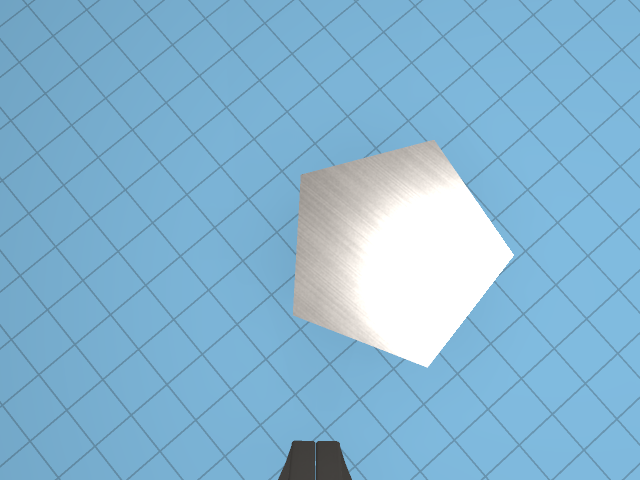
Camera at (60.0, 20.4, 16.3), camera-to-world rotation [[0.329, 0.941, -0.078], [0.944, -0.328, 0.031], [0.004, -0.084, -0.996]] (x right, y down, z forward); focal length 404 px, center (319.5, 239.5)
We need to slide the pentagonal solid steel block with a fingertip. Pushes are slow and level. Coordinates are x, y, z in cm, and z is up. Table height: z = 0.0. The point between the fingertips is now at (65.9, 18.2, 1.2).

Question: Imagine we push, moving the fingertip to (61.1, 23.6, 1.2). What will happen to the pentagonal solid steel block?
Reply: It slides, and turns counterclockwise by about 25° (seen from above).

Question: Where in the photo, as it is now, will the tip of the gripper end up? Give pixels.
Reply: (408, 274)

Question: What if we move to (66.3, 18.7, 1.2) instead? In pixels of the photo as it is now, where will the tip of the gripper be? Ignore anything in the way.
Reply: (331, 455)

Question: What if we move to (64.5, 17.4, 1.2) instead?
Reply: (282, 417)
